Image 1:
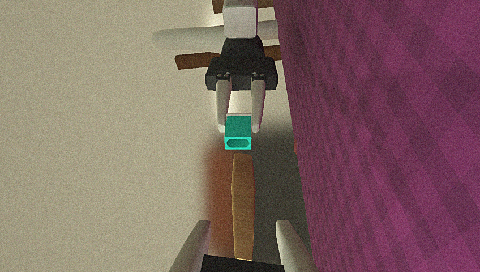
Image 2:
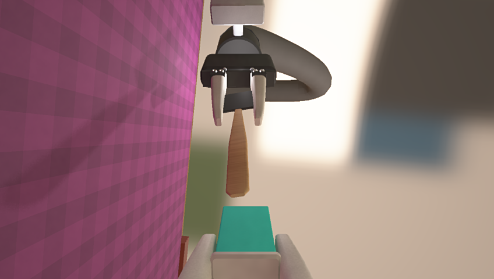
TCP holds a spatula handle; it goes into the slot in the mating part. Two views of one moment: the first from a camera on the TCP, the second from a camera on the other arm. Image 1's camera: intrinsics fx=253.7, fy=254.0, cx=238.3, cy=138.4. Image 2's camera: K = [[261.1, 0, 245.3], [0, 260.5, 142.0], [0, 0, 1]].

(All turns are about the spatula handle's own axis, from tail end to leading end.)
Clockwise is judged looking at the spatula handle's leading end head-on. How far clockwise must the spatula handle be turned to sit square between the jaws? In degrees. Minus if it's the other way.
9.5
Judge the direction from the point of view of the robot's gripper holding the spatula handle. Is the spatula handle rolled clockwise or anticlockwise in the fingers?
clockwise
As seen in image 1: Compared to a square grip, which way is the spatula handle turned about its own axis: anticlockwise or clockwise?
clockwise
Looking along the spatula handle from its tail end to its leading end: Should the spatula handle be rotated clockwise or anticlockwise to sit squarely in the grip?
anticlockwise
